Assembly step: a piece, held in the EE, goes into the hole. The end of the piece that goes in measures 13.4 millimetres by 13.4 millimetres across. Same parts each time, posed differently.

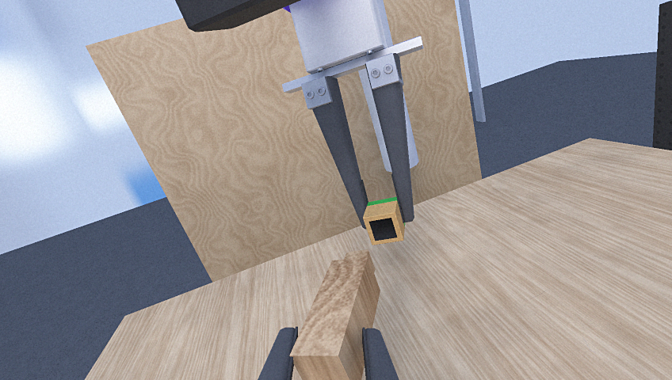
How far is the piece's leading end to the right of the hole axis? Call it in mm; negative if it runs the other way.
-8

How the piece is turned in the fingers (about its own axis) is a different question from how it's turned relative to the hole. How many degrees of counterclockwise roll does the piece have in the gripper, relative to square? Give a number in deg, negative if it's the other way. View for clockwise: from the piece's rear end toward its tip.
+21

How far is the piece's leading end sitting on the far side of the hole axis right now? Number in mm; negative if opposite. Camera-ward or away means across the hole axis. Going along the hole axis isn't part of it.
+4

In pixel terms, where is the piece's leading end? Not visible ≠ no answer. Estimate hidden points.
(362, 257)

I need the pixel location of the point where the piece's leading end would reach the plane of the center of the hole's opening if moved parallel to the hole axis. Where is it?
(369, 231)

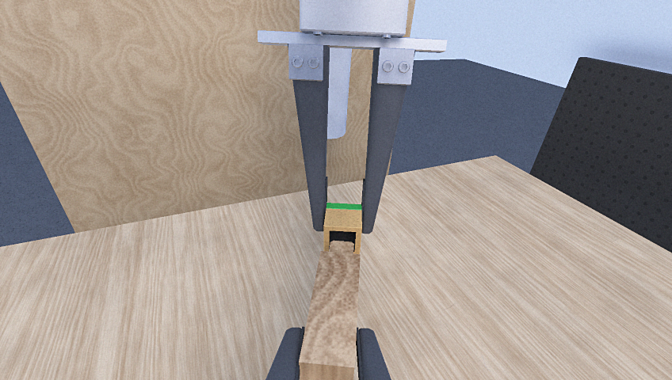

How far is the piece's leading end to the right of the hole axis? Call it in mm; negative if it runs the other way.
0

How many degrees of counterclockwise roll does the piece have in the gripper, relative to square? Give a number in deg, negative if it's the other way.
0

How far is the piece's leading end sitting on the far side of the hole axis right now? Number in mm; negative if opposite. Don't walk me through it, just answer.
+3

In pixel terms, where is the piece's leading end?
(342, 247)

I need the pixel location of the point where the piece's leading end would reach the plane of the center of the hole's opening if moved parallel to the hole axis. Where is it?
(342, 244)
